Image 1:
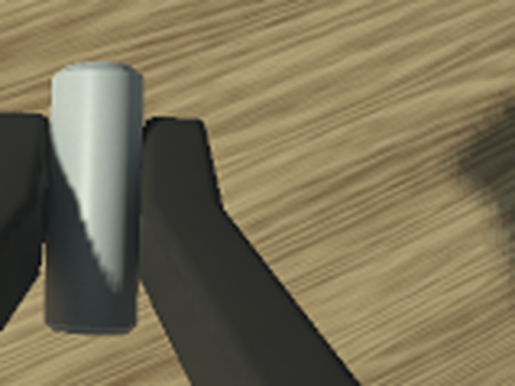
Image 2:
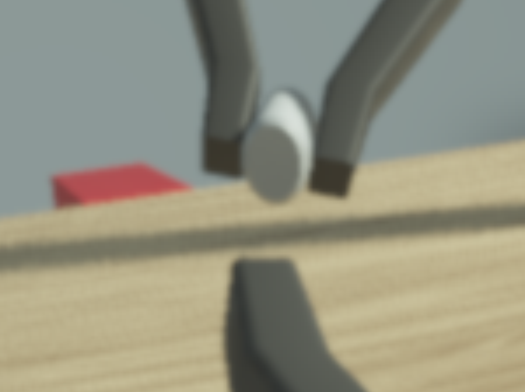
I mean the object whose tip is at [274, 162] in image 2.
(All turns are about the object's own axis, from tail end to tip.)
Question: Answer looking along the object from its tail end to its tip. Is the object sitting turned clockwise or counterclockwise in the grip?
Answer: clockwise
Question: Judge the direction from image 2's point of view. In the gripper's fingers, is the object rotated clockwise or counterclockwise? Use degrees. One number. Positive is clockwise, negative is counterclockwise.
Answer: -16
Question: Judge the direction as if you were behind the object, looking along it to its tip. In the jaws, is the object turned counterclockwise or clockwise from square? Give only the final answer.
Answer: clockwise
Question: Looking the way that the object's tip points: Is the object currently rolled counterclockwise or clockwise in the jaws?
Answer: clockwise
